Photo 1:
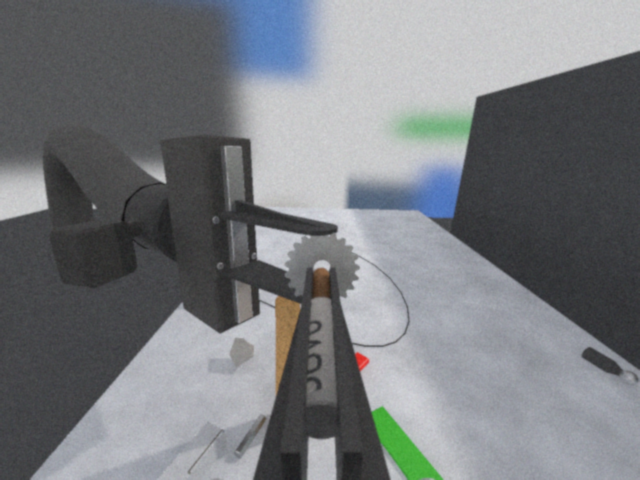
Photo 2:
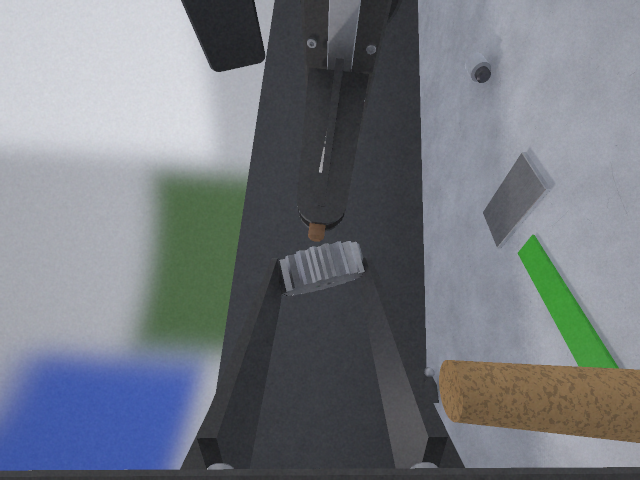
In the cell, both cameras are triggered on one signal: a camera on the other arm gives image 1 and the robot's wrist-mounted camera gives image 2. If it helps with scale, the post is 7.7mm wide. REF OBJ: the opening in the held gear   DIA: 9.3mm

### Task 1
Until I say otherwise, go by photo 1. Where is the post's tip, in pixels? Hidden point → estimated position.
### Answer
(321, 272)

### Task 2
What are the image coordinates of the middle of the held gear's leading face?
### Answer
(322, 268)

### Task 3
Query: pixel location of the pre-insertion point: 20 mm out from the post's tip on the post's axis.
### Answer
(321, 255)

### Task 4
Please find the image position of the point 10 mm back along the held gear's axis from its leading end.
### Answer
(322, 266)

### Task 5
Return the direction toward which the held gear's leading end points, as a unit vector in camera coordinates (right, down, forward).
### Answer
[0.01, 0.03, -1.00]

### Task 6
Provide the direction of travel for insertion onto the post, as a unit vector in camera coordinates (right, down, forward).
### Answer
[0.00, 0.39, -0.92]

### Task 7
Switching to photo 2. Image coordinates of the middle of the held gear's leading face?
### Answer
(317, 256)

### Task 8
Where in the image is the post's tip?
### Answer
(315, 240)

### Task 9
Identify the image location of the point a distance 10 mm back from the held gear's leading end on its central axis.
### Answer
(322, 276)

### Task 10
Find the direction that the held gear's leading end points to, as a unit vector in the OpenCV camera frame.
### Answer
[-0.25, -0.93, 0.25]

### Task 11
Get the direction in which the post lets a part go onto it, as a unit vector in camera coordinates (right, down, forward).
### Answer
[0.12, -0.96, 0.25]

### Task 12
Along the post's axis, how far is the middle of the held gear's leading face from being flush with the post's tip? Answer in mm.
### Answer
7.4 mm

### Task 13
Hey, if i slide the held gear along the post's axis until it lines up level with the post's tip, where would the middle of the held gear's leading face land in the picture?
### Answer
(319, 241)

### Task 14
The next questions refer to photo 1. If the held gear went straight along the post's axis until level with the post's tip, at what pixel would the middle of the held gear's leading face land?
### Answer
(322, 275)

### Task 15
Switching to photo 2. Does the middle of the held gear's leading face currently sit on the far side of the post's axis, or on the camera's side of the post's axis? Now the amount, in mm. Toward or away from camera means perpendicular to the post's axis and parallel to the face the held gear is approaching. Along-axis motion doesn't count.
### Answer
Far side, 0.5 mm

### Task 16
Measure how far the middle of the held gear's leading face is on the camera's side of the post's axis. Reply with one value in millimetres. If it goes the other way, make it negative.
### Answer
-0.5

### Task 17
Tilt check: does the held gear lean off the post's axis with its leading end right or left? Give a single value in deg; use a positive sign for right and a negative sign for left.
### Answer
-21.4

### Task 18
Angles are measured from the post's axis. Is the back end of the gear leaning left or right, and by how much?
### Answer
Right, 21.4°

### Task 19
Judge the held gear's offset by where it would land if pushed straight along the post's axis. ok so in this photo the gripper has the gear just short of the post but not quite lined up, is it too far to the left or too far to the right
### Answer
too far to the right

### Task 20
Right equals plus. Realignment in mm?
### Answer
-2.0 mm

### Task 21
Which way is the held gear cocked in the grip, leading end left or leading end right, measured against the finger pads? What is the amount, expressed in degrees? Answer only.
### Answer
Left, 14.1°

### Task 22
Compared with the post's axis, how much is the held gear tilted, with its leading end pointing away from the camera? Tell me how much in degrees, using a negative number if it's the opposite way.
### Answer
1.4

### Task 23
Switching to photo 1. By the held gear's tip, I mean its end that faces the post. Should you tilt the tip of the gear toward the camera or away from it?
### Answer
away

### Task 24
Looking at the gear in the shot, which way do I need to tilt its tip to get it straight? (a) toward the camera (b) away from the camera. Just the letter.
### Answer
b
